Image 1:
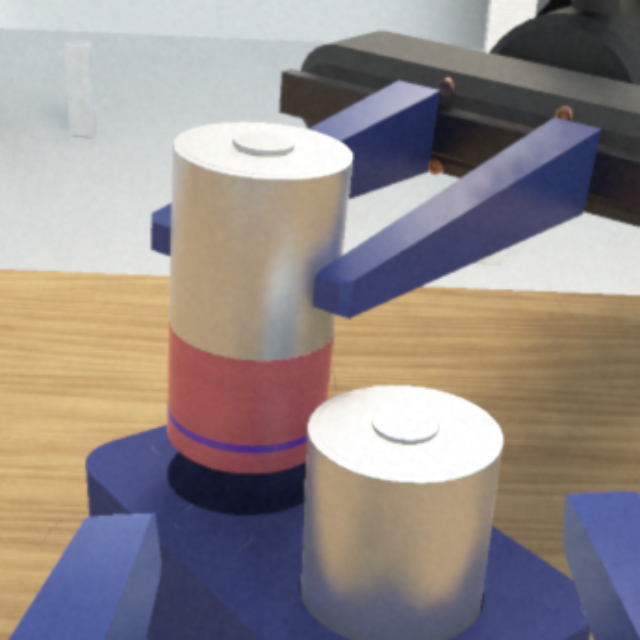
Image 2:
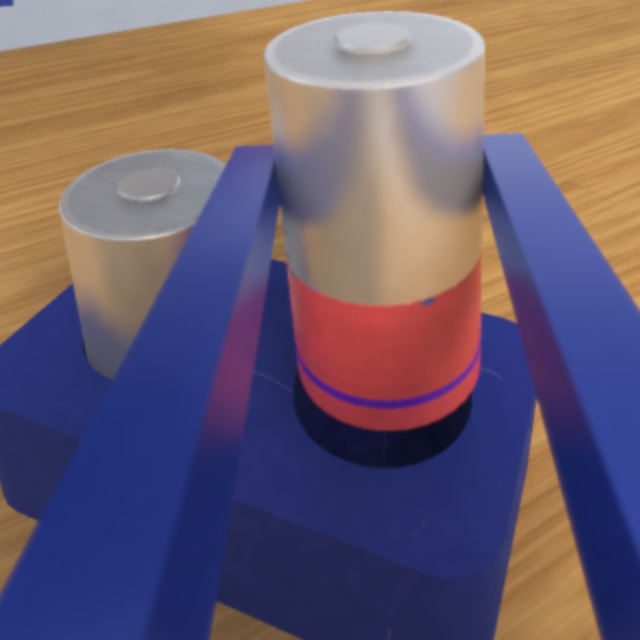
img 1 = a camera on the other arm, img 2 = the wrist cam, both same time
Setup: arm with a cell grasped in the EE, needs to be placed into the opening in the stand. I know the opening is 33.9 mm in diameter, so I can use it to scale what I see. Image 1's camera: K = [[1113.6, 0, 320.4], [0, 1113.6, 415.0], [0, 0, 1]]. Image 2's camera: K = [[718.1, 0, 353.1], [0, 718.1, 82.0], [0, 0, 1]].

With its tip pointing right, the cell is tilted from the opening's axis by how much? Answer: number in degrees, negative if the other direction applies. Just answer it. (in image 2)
3.3
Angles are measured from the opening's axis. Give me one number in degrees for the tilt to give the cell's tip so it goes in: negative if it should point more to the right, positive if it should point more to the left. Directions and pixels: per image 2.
+3.3°
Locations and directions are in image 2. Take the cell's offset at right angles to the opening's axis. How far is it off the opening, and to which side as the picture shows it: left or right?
1.1 mm to the right
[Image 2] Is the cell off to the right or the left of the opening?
It's off to the right.
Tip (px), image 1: [245, 431]
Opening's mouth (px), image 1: [246, 471]
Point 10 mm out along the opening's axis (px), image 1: [247, 430]
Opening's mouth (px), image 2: [382, 389]
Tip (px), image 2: [388, 357]
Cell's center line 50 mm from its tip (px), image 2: [376, 109]
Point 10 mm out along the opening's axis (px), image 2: [382, 348]
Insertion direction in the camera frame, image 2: [0.00, 0.92, 0.39]
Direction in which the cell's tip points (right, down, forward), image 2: [0.06, 0.92, 0.39]
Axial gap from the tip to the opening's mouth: 9.0 mm
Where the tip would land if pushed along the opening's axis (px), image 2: [387, 393]
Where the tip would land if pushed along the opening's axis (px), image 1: [245, 467]
